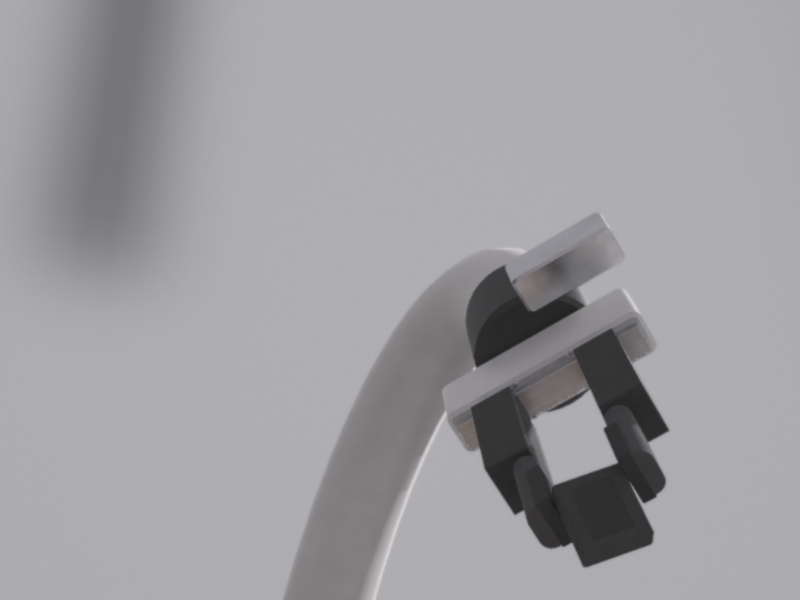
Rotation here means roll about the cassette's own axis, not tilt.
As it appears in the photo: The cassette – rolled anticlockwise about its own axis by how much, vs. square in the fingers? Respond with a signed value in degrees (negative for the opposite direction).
-18

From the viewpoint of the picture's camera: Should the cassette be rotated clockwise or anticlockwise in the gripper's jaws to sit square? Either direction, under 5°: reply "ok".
Anticlockwise

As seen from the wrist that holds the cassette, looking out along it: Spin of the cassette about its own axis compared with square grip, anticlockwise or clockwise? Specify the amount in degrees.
18° anticlockwise
